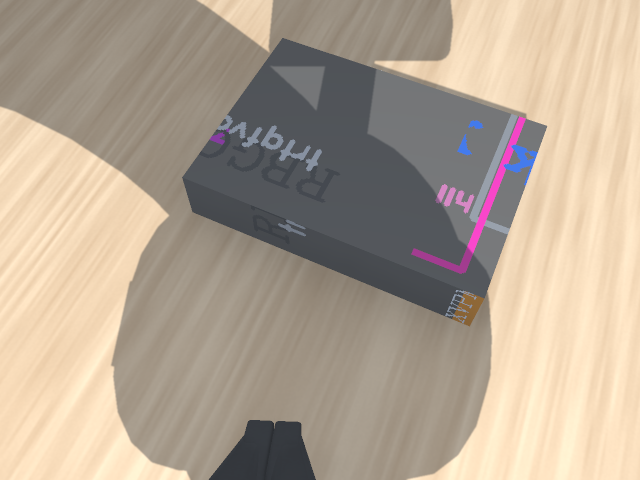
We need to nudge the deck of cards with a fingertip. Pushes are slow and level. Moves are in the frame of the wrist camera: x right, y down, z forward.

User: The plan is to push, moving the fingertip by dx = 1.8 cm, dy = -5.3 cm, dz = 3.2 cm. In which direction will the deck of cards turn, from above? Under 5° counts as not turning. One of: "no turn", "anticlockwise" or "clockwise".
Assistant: no turn

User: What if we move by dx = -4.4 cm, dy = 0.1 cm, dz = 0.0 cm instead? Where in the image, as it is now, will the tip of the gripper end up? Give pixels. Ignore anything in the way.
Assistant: [71, 449]

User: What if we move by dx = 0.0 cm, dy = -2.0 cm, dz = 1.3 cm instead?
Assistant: [278, 344]

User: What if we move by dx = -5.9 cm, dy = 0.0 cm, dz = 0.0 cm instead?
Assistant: [6, 445]
